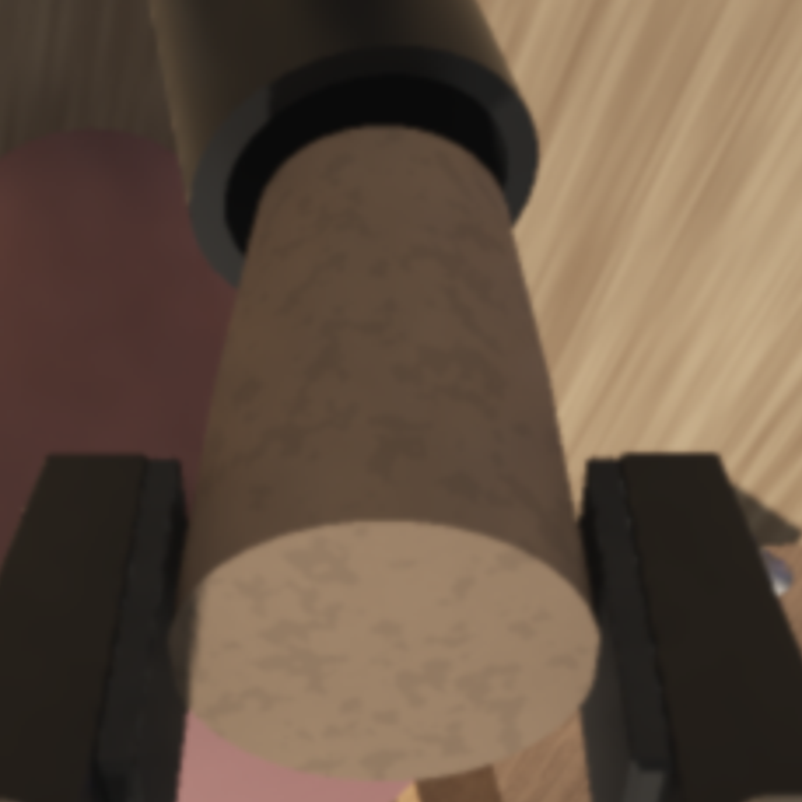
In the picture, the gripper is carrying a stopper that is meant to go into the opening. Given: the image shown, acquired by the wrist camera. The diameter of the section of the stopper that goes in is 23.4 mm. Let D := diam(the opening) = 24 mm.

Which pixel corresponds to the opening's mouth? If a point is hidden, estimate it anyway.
(368, 191)
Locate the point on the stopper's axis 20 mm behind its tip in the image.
(383, 411)
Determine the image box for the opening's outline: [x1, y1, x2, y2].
[223, 74, 507, 293]
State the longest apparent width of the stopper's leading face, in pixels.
251
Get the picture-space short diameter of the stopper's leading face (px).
198
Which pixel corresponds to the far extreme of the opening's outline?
(398, 283)
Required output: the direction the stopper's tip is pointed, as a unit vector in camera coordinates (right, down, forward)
[-0.01, -0.62, 0.78]
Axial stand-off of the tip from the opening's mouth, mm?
5 mm
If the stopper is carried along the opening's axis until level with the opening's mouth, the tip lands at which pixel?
(369, 189)
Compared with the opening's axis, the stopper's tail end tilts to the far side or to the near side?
Near side
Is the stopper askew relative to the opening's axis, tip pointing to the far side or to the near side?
Far side
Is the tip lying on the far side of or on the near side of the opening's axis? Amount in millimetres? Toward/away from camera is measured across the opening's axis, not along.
0 mm
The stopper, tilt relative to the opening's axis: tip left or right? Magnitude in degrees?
11.0° right
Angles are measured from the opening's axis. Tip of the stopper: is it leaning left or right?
Right.
